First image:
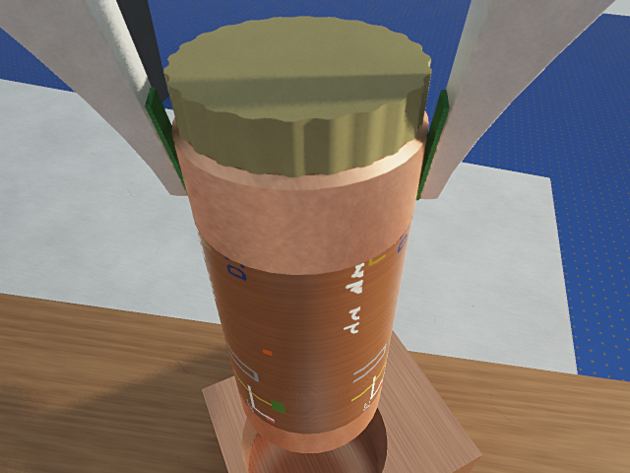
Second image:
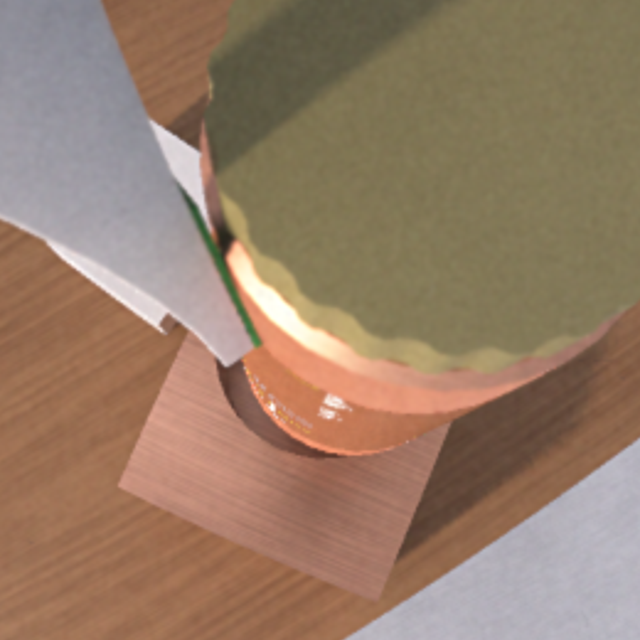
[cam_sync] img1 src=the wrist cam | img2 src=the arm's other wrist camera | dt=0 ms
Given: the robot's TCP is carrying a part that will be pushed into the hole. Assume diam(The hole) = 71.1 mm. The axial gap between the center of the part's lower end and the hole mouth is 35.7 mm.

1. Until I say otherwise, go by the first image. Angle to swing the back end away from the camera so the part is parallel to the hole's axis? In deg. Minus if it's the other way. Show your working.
If it were straight, the part would be seen about 28° from end-on
It's seen about 29° from end-on
Its back end leans 29 - 28 = 1° further from the camera, so its lower end points nearer to the camera
So: -1
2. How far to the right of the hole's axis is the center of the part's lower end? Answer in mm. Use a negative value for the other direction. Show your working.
Lower end at (310, 383), hole at (314, 435)
Gap along the axis ≈ 35.7 mm
Pushed straight in, it lands at (309, 417)
Its miss has a component of 5.9 px to the left
Scale that way ≈ 2.0 px/mm
Offset = 5.9 / 2.0 = 3.0 mm
So: -3.0
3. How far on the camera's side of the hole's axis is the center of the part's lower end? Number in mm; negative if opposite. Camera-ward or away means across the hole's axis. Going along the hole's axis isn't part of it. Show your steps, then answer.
Lower end at (310, 383), hole at (314, 435)
Gap along the axis ≈ 35.7 mm
Pushed straight in, it lands at (309, 417)
Its miss has a component of 18.2 px further from the camera
Scale that way ≈ 2.02 px/mm
Offset = 18.2 / 2.02 = 9.0 mm
So: -9.0
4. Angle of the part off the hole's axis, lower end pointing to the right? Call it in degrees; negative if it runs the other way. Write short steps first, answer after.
Lower end at (310, 383)
50 mm back along its center line: (308, 315)
If it were straight, that would be at (312, 317)
The difference has a component of 4.2 px to the left
At about 2.68 px/mm, that's 4.2 / 2.68 = 1.6 mm
Its back end leans asin(1.6 / 50) = 2° that way, so its lower end points to the right
So: +2
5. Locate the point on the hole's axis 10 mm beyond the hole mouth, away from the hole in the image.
(315, 427)
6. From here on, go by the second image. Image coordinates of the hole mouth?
(323, 349)
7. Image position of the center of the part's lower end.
(353, 344)
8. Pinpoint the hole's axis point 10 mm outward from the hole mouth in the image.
(324, 343)
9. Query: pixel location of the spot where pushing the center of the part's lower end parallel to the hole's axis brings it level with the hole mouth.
(347, 365)
